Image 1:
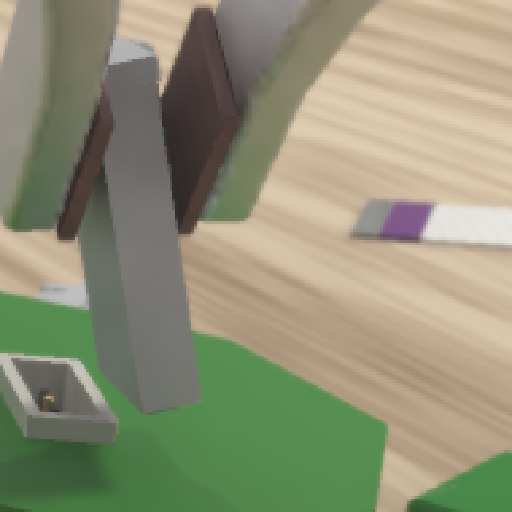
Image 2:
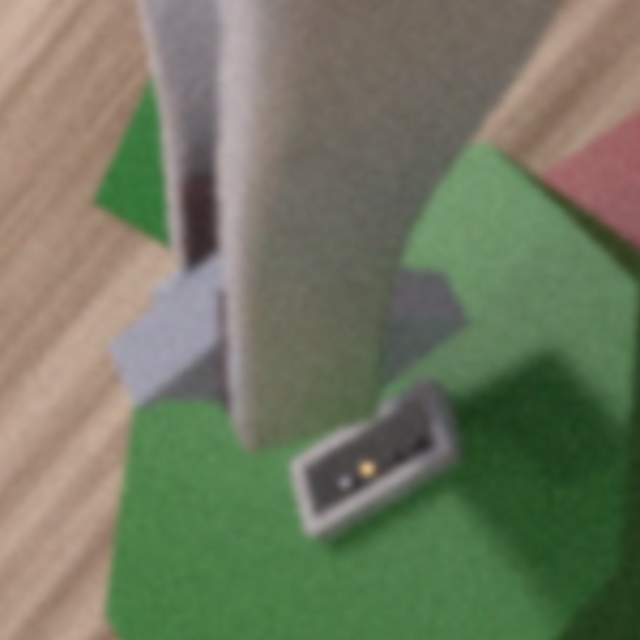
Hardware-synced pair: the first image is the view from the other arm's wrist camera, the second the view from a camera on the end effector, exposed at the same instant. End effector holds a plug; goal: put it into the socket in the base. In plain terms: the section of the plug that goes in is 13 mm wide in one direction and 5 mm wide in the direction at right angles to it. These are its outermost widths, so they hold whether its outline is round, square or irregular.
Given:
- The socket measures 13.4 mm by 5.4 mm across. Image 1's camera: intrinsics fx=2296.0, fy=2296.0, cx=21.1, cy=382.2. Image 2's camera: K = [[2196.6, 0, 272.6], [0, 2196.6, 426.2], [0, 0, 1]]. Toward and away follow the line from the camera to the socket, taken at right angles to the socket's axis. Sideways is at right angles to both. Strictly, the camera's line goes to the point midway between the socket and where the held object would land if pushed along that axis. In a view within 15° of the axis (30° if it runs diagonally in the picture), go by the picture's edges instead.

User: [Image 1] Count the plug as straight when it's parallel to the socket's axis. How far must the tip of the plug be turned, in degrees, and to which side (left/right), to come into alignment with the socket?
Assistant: 18 degrees, left
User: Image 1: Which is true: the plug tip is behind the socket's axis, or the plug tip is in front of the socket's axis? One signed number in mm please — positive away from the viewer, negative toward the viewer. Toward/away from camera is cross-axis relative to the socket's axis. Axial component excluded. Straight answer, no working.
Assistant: -6.3
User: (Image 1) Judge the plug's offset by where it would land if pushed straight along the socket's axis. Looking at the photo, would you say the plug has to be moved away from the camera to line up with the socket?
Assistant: Yes
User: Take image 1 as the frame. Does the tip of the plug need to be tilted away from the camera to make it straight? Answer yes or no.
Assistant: no
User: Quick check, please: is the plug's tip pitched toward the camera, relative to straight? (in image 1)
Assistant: No
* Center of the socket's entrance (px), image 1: (55, 386)
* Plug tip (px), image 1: (149, 388)
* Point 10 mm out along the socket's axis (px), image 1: (74, 275)
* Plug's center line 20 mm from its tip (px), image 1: (113, 153)
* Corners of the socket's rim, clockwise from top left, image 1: (10, 358), (69, 363), (102, 416), (40, 411)
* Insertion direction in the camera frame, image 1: [-0.16, 0.94, 0.31]
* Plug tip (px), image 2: (403, 340)
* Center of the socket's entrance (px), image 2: (367, 456)
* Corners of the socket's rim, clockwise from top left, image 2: (302, 467), (421, 392), (436, 446), (314, 519)
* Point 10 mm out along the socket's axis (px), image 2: (291, 420)
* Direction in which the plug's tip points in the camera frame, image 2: [0.60, 0.01, 0.80]
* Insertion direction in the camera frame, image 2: [0.65, 0.31, 0.70]
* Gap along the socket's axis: 3.4 mm
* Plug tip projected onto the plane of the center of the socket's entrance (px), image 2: (427, 354)
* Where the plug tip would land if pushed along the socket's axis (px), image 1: (142, 426)
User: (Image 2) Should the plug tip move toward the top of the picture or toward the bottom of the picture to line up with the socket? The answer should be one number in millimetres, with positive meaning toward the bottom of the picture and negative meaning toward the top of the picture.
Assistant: 10.0
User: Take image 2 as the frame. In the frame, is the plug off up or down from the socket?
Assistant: up
